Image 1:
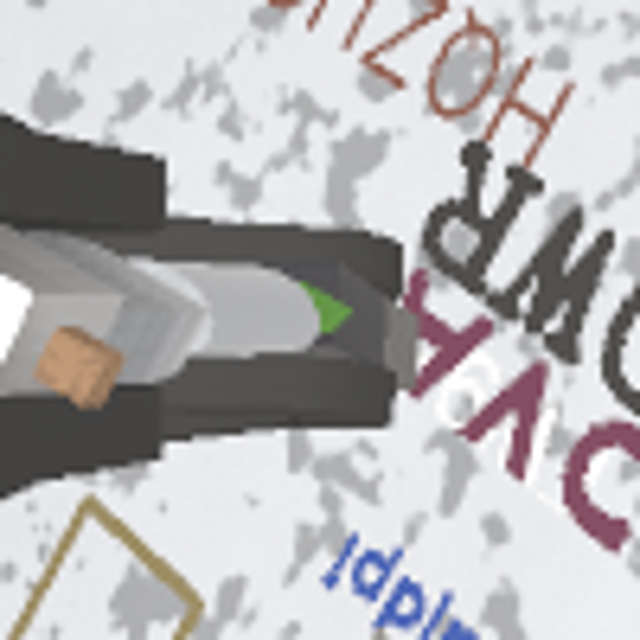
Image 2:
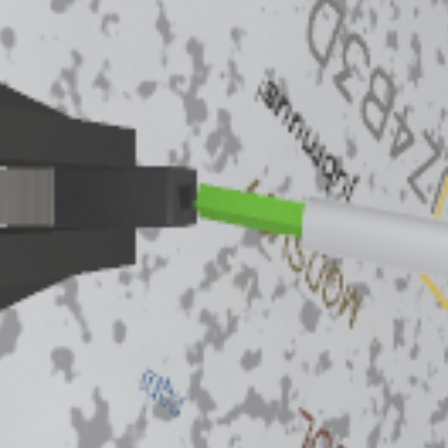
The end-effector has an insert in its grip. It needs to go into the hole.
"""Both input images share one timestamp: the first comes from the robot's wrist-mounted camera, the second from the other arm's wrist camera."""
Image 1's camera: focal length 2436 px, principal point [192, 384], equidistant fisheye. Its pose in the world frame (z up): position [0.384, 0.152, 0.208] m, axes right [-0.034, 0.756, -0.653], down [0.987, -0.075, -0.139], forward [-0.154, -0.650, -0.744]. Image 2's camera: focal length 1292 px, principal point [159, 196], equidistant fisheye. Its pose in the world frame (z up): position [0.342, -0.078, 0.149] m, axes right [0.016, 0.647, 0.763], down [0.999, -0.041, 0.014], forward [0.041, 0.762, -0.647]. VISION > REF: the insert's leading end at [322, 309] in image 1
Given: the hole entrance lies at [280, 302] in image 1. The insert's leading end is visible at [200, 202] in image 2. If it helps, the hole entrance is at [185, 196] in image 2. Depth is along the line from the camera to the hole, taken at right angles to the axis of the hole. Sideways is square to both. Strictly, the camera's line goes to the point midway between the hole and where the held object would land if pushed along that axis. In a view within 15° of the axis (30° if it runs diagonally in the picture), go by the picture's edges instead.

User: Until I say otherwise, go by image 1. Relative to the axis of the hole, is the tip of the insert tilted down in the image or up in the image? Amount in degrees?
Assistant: 9° up
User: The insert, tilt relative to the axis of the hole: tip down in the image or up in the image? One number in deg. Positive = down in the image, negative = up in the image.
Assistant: -9
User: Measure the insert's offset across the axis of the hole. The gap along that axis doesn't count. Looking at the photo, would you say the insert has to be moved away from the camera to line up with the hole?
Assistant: Yes
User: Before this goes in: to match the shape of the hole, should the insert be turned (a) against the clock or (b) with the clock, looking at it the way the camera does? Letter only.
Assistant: a
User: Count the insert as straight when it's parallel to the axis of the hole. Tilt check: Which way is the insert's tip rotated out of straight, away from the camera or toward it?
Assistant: The tip is rotated 6° away from the camera.
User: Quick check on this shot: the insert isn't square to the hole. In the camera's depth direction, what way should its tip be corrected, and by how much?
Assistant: Toward the camera, 6°
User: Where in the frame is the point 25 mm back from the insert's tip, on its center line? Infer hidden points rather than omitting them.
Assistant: [213, 308]
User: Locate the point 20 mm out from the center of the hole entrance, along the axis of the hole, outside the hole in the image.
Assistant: [188, 250]
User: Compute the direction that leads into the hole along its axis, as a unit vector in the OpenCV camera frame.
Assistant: [0.37, 0.16, 0.92]
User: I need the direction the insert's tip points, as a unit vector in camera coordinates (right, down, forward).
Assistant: [0.35, -0.03, 0.94]
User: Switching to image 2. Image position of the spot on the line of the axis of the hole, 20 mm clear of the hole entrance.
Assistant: [363, 196]
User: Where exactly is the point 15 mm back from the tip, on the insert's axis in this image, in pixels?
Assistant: [328, 227]
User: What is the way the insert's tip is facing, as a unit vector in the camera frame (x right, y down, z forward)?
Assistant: [-0.93, -0.18, 0.33]
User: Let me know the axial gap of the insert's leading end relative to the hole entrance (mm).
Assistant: 0
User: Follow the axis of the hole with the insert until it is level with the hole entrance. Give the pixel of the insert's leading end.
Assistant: [196, 202]
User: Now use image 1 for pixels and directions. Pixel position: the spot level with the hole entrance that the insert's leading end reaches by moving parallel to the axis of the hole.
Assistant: [324, 310]
